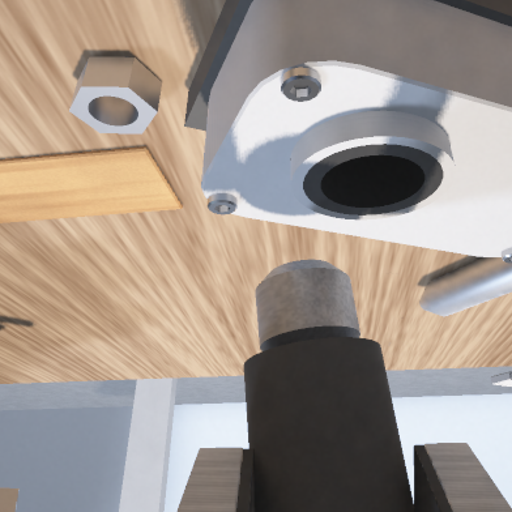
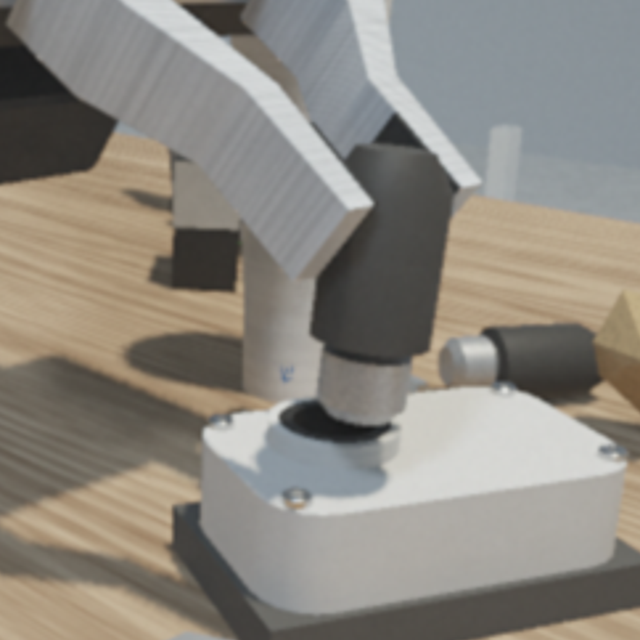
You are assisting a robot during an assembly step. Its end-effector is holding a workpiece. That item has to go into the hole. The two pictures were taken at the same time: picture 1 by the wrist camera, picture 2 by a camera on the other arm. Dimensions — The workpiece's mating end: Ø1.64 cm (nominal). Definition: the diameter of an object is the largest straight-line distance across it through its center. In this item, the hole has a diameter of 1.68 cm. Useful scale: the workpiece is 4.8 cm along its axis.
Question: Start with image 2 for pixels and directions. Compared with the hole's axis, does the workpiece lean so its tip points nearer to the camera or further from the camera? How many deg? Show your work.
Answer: If it were straight, the workpiece would be seen about 68° from end-on
It's seen about 73° from end-on
Its back end leans 73 - 68 = 5° further from the camera, so its tip points nearer to the camera
Answer: nearer, 5°

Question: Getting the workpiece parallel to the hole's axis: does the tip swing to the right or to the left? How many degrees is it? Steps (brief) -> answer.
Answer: Tip at (358, 414)
30 mm back along its center line: (381, 252)
If it were straight, that would be at (370, 254)
The difference has a component of 11.2 px to the right
At about 5.77 px/mm, that's 11.2 / 5.77 = 1.9 mm
Its back end leans asin(1.9 / 30) = 4° that way, so its tip points to the left
Answer: right, 4°

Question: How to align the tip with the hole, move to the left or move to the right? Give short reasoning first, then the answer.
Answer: Tip at (358, 414), hole at (334, 420)
Gap along the axis ≈ 9.1 mm
Pushed straight in, it lands at (355, 459)
Its miss has a component of 23.8 px to the right
Scale that way ≈ 5.27 px/mm
Offset = 23.8 / 5.27 = 4.5 mm
Answer: left

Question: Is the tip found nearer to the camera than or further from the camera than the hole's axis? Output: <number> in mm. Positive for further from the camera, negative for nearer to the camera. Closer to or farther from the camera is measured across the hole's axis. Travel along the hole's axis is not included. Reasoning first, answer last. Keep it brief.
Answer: Image 2: tip at (358, 414), hole at (334, 420)
Image 1: tip at (301, 272), hole at (372, 183)
Let g be the gap along the axis, d the offset away from image 2's camera, and s the offset to the right in image 2
s ≈ 4.5 mm
In image 2 it looks 1.5 mm out along the axis: 0.93 g + 0.37 d = 1.5
In image 1 it looks -14.1 mm across the axis (right is positive): 0.89 d + 0.46 s = -14.1
Solving: g = 8.8 mm, d = -18.2 mm
Answer: -18.2

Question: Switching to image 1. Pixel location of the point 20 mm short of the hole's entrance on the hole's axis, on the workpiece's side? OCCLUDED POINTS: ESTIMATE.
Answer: (388, 307)

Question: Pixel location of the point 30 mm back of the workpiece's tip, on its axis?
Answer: (329, 477)

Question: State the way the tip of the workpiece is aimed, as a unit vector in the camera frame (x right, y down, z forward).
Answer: [-0.12, -0.80, 0.59]

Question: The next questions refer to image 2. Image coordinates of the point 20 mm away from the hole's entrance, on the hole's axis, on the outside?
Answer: (340, 325)

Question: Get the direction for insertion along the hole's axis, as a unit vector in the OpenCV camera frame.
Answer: [-0.02, 0.96, 0.28]

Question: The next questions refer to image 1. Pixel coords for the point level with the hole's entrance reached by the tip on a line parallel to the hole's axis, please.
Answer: (299, 225)
